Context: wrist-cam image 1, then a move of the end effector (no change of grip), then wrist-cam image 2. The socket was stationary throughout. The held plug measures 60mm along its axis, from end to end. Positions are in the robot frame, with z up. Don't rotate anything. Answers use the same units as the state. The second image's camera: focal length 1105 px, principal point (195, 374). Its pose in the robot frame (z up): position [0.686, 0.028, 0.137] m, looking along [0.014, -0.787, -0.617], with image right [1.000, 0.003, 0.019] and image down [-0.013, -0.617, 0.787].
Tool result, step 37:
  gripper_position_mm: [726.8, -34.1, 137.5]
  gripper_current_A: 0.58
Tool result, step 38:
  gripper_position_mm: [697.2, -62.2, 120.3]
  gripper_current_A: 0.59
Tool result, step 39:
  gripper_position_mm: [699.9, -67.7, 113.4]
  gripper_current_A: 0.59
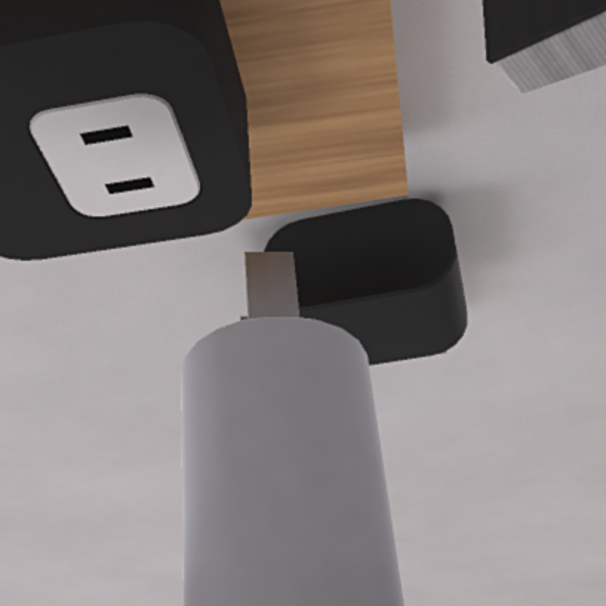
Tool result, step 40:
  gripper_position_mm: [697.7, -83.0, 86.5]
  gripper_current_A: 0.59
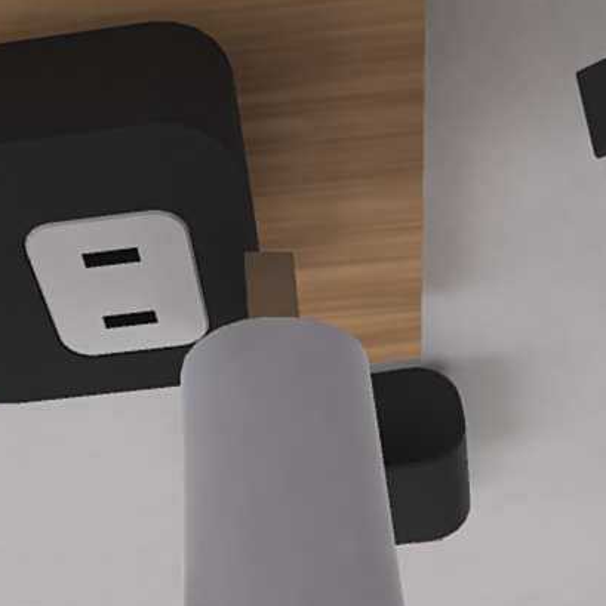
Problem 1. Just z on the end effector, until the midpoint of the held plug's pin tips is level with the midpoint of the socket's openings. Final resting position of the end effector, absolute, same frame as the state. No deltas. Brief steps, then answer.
Now at [697.7, -83.0, 86.5]
Move by [0.0, 0.0, -1.5]
x: 697.7 + 0.0 = 697.7
y: -83.0 + 0.0 = -83.0
z: 86.5 - 1.5 = 85.0
So: [697.7, -83.0, 85.0]

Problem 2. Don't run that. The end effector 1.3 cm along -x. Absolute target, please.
[684.7, -83.0, 86.5]

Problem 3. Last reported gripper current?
0.59 A
